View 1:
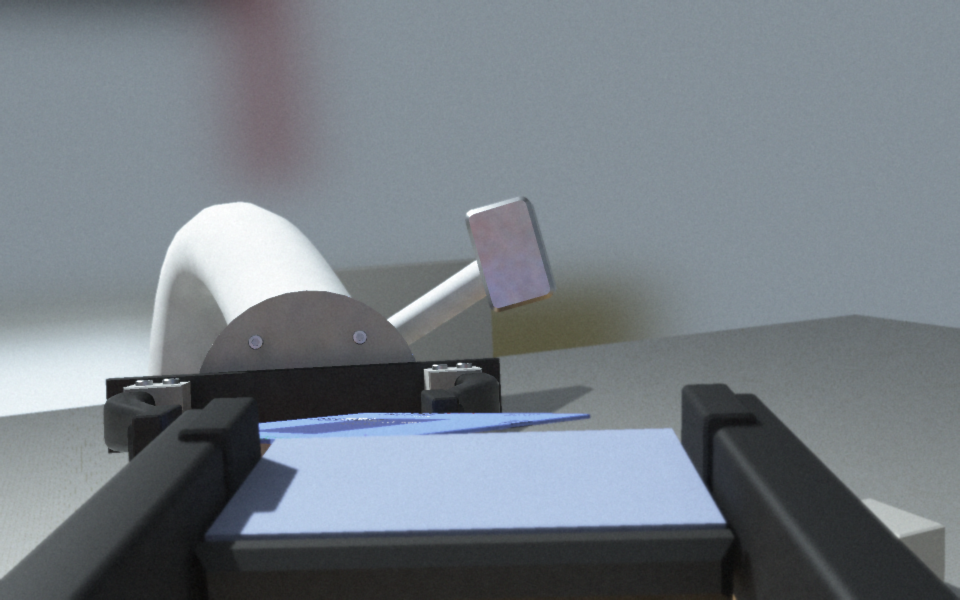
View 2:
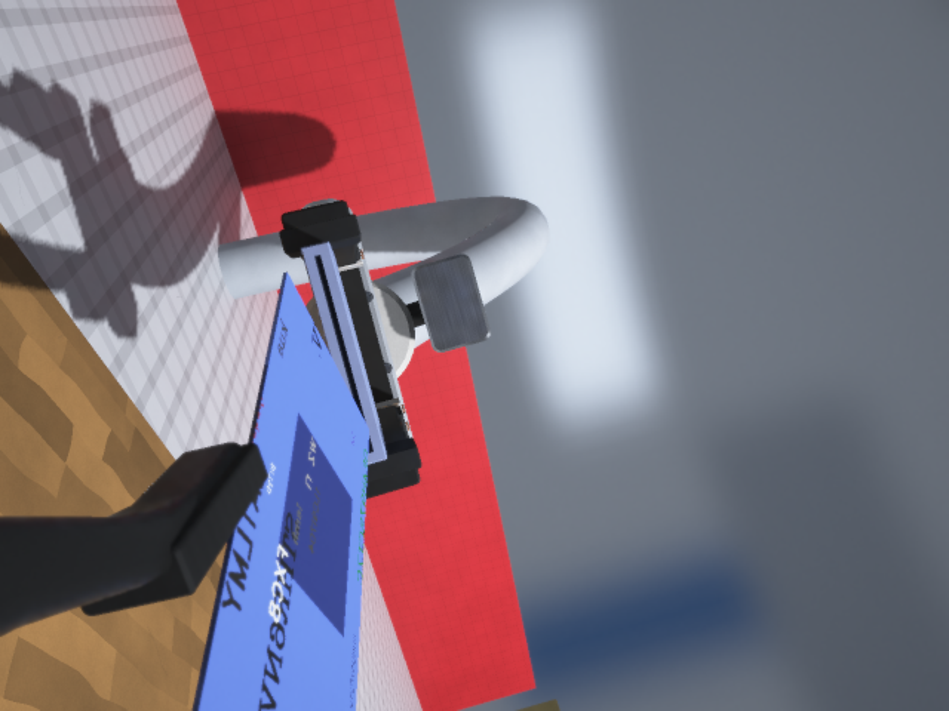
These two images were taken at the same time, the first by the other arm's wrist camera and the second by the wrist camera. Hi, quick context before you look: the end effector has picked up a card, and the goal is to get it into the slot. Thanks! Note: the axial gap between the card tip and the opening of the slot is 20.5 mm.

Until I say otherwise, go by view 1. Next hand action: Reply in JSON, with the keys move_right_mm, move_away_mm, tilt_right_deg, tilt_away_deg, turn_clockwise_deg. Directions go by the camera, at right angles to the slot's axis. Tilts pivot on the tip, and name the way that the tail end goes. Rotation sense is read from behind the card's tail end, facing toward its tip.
{"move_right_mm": -0.7, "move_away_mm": -2.3, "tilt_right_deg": 37, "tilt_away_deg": -20, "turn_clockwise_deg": 3}

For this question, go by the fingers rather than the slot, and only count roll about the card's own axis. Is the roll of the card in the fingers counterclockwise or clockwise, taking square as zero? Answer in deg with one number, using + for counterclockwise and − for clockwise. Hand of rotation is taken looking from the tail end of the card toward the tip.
-1

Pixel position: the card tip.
(480, 429)

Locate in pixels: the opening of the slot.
(474, 456)

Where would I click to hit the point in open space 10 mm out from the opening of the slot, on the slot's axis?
(475, 435)

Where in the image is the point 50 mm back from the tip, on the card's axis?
(341, 426)

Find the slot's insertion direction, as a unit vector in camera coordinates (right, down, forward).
[-0.02, 0.18, -0.98]

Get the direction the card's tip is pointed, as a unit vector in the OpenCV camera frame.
[0.61, -0.09, -0.78]

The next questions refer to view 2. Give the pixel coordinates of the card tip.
(331, 359)

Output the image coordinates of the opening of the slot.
(344, 355)

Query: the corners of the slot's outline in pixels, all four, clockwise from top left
(314, 258), (321, 257), (373, 449), (367, 451)

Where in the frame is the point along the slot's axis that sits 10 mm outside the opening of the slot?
(343, 357)

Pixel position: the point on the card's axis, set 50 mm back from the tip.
(310, 550)

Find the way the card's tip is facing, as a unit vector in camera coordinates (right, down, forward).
[-0.07, -0.70, 0.71]

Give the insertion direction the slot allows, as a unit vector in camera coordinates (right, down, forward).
[-0.16, -0.05, 0.99]

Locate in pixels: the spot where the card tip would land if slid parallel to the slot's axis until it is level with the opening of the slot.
(335, 355)

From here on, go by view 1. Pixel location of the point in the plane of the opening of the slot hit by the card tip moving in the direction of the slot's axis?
(477, 471)

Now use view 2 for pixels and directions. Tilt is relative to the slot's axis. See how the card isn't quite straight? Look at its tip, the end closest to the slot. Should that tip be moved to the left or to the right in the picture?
Left

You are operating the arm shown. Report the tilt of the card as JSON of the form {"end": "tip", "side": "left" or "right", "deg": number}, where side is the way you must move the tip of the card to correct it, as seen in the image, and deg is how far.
{"end": "tip", "side": "left", "deg": 3}
